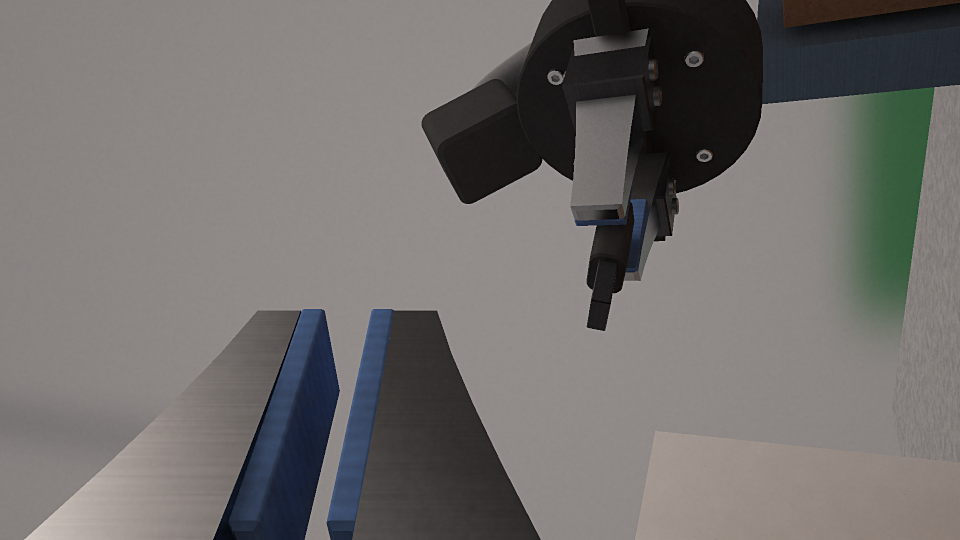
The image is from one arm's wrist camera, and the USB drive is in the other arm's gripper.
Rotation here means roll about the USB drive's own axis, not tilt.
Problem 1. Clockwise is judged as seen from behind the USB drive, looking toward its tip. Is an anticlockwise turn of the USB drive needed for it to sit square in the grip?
No
